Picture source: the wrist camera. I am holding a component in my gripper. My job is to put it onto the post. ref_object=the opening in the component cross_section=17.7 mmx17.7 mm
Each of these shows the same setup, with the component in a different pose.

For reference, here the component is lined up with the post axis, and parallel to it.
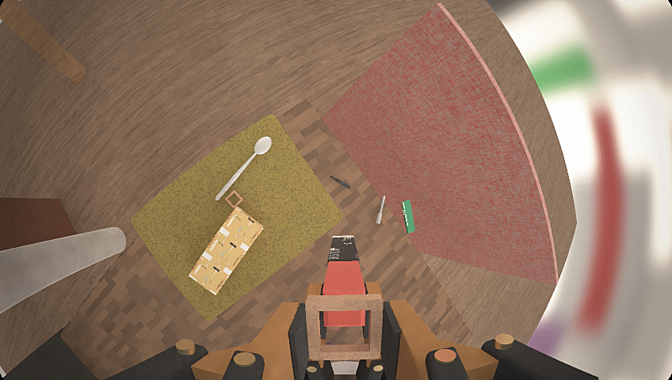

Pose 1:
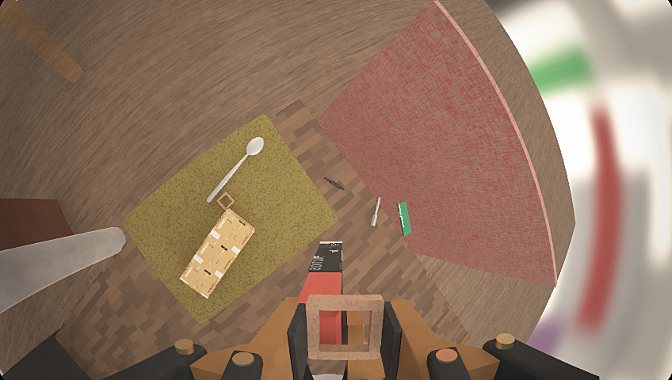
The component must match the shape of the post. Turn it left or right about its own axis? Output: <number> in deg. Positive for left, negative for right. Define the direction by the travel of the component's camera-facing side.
2
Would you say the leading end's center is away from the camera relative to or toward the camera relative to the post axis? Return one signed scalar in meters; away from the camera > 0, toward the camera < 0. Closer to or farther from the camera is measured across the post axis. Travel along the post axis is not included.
-0.004
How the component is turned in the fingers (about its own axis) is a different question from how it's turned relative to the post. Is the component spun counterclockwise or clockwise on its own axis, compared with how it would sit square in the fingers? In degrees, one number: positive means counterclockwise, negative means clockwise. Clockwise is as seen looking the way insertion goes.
-2
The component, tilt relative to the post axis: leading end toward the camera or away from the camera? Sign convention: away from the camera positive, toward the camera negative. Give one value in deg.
0
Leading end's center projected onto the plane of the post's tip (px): (344, 325)

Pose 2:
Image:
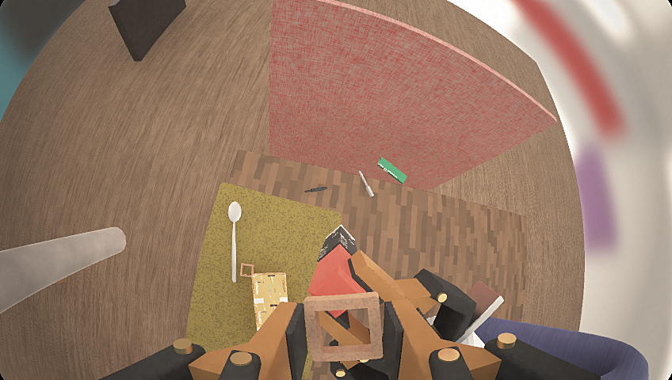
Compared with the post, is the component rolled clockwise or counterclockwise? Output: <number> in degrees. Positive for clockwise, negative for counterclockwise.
35
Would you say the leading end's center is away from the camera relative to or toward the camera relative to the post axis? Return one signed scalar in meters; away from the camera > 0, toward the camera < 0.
0.007
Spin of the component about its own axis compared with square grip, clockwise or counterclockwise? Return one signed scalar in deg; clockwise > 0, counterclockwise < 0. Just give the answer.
-5
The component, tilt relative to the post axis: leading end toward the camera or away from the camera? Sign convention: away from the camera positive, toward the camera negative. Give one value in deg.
3
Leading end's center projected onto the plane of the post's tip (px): (344, 309)

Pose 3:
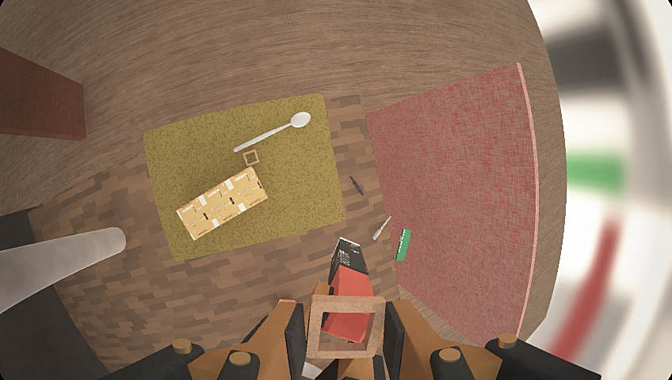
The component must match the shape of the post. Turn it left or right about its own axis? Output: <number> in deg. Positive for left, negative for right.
-16
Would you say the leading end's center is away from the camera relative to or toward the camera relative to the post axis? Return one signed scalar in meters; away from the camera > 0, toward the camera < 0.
-0.003
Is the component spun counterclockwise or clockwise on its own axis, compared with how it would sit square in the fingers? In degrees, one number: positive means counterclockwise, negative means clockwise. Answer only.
-9
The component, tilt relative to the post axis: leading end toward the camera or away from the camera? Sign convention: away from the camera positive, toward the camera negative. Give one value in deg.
-6
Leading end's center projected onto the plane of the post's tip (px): (343, 317)

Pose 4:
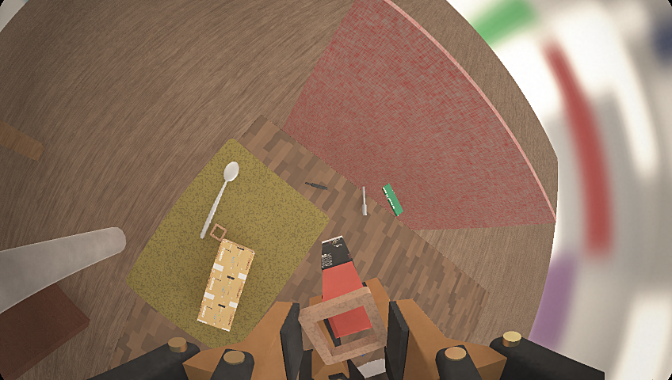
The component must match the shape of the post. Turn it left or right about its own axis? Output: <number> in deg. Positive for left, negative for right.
-4
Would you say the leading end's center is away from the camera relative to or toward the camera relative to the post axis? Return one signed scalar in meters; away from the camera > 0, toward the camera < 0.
-0.001
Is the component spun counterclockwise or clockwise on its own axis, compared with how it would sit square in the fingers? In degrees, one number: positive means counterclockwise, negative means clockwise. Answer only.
20
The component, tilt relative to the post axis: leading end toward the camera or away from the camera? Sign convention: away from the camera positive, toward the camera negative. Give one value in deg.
-6
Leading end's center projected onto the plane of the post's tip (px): (344, 317)

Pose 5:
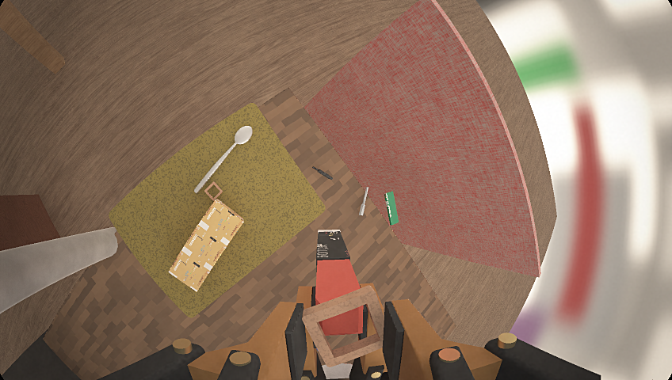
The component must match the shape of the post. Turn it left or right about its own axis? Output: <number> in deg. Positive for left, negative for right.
-18
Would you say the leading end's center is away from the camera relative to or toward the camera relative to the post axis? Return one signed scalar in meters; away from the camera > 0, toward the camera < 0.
0.002
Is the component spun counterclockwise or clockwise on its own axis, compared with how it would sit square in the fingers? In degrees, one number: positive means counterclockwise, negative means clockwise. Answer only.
18
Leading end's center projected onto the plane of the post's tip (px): (346, 323)
